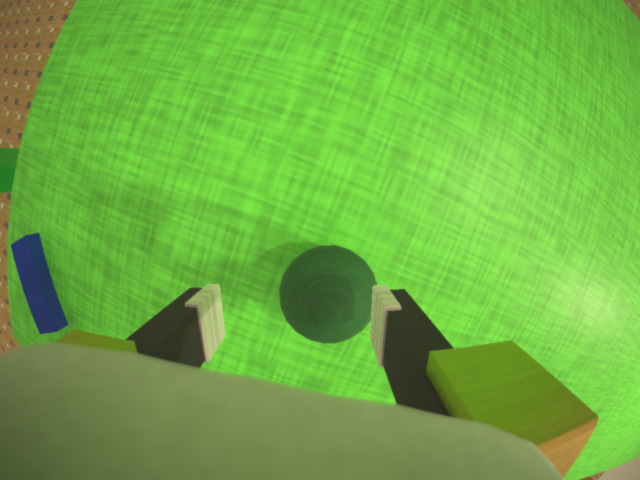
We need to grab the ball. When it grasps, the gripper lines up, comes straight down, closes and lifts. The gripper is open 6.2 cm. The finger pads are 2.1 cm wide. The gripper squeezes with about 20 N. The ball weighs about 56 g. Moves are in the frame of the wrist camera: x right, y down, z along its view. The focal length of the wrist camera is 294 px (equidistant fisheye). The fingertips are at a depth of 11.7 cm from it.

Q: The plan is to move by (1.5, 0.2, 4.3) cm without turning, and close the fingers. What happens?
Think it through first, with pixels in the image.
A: Open fingertips: (273, 298) and (384, 297)
Their height above the table: 3.4 cm
Way in: clear.
The fingers overlap it by 2.2 cm from their tips.
Width at the pads: 5.3 cm
Once gripped, the pads press on it about 10° from head-on.
Weight: about 56 g
Center of mass: (328, 294), 0.1 cm horizontally from the middle of where it's gripped
The pads can hold that.
Answer: It's held firmly, and lifts cleanly.
